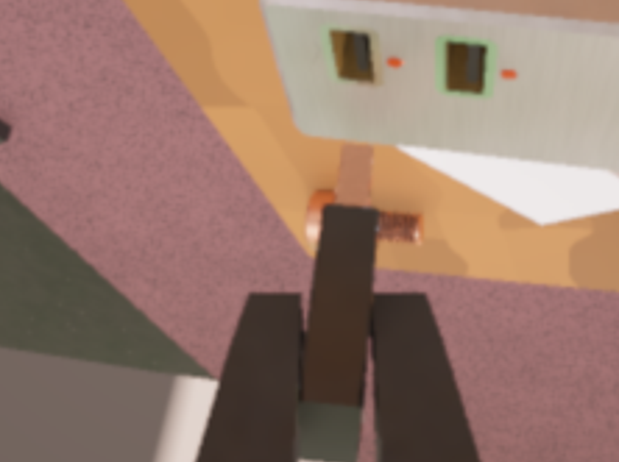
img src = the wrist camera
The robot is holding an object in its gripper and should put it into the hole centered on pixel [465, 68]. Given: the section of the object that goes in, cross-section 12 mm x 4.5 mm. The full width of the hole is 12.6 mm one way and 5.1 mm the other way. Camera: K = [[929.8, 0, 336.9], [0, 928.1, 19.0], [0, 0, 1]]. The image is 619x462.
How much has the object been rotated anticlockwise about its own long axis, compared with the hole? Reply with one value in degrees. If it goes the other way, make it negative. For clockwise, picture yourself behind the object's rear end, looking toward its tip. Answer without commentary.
-4.1

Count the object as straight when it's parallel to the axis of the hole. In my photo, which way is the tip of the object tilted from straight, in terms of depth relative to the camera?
Away from the camera

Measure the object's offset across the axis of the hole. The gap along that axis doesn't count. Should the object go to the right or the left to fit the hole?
It should go to the right.

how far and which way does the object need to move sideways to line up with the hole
12.2 mm right

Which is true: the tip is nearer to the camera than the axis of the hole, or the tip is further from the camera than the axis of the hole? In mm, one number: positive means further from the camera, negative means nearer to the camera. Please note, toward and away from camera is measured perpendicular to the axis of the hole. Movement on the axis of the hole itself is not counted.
24.0

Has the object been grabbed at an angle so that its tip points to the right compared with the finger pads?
yes

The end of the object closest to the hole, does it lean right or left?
It leans left.

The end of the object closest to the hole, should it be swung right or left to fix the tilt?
It should be swung right.
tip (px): (356,170)
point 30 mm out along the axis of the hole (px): (437,308)
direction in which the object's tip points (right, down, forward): [0.10, -0.65, 0.76]
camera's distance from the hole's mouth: 11.7 cm
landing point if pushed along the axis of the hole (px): (363,134)
